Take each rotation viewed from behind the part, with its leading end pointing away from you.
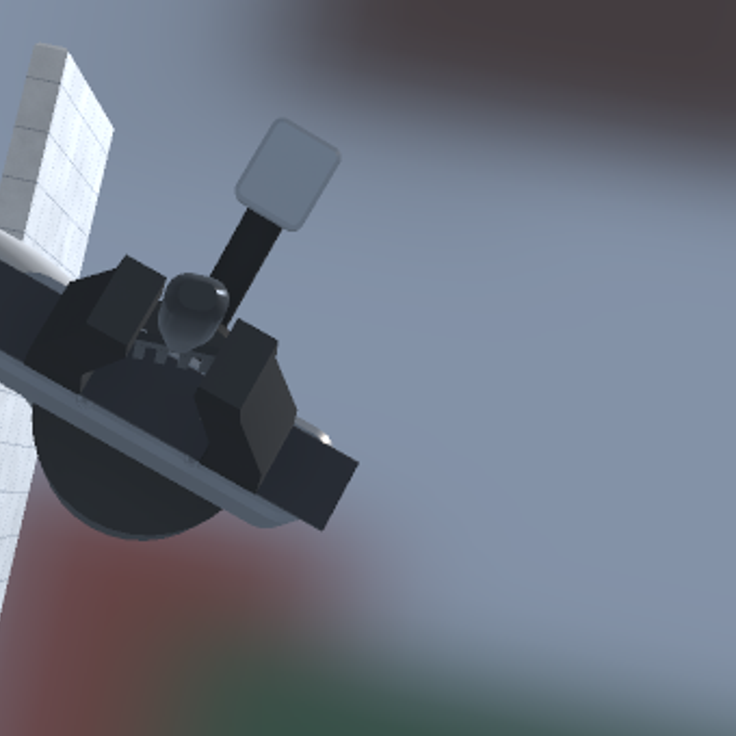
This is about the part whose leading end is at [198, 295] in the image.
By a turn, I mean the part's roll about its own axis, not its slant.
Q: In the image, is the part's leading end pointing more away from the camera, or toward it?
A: Toward
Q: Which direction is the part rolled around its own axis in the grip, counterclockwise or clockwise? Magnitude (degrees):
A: 17 degrees clockwise
